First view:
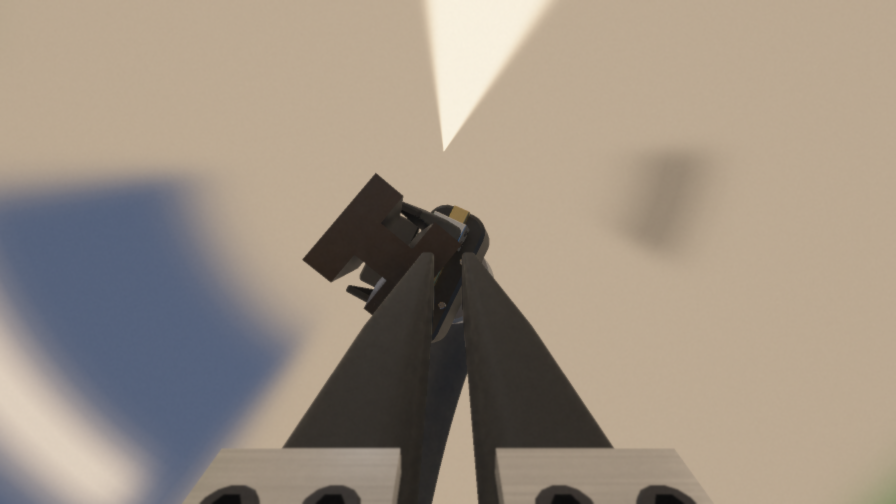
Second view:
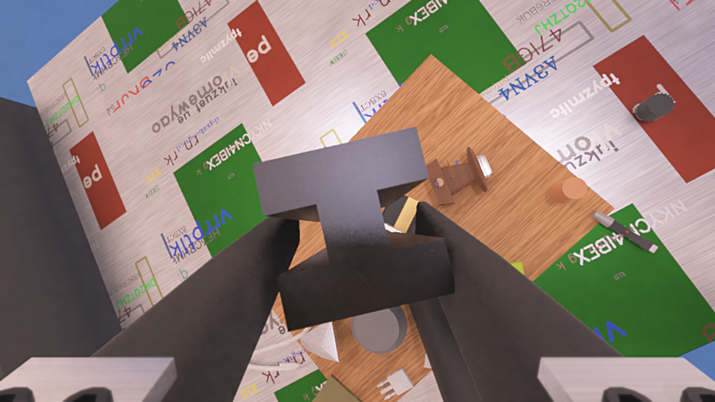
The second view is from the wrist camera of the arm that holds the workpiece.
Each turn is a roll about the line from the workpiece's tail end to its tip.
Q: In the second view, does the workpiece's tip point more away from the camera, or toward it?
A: Away

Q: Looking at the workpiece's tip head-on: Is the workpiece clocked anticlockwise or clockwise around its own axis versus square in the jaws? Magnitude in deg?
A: Clockwise, 13 degrees

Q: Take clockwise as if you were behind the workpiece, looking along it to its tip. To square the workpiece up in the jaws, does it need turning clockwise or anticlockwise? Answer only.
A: Clockwise

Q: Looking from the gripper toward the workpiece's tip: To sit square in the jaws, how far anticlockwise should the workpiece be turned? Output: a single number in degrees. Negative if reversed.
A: -13
